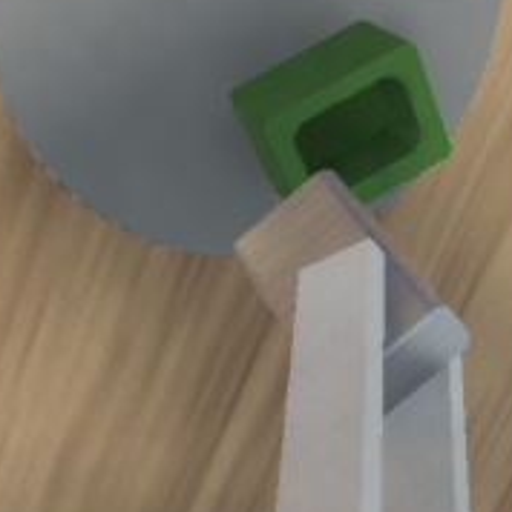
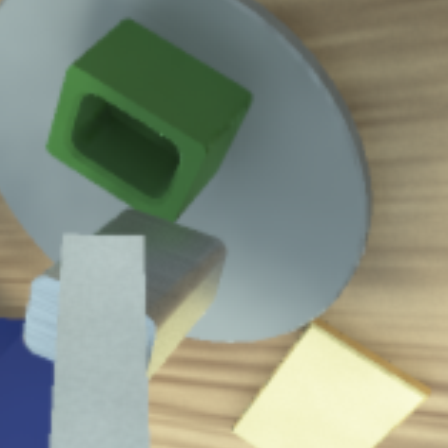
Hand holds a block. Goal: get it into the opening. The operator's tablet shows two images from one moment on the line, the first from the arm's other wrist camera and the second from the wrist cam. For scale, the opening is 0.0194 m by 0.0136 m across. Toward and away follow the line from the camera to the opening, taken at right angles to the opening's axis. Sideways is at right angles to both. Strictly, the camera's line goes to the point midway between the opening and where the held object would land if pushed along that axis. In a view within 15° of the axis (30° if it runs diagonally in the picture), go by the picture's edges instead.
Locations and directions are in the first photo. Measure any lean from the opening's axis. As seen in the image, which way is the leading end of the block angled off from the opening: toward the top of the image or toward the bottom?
top

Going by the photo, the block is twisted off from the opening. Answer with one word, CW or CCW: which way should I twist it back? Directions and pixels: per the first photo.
CW

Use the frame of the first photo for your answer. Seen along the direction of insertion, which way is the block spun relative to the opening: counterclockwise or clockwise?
It's spun counterclockwise.

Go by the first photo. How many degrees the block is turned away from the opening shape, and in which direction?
15° counterclockwise

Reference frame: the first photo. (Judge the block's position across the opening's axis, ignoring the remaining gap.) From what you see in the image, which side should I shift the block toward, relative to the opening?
The right

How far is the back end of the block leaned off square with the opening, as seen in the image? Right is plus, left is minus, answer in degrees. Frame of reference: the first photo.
8°

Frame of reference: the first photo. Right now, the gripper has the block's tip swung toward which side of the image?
Left

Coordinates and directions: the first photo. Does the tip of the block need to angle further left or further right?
Further right

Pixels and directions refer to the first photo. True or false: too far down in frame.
True

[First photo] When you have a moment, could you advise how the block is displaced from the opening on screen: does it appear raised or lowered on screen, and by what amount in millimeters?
Lowered, 6 mm
